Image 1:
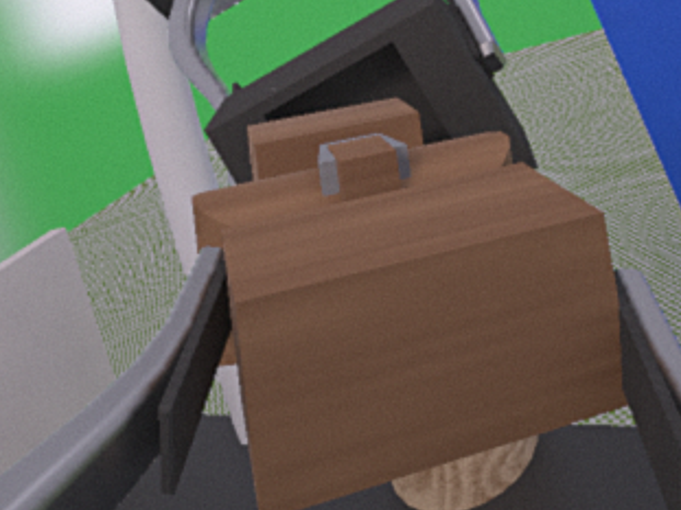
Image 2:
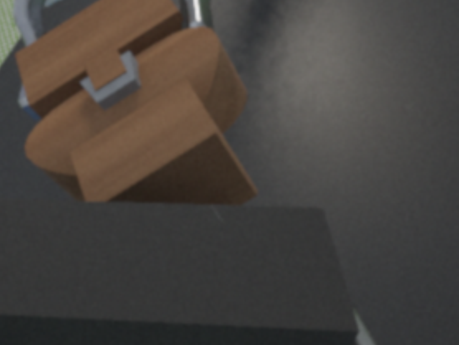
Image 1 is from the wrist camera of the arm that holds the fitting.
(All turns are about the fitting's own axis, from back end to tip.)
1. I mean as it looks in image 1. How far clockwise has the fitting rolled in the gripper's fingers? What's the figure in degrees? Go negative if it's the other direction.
-8
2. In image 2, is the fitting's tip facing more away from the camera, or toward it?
toward
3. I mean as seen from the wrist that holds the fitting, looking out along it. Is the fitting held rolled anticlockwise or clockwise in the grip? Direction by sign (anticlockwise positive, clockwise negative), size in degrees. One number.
8
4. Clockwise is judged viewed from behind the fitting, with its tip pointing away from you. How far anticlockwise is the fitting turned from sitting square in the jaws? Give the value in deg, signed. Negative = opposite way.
8
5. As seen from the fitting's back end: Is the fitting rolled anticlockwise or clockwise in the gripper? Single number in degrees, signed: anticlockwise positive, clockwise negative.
8
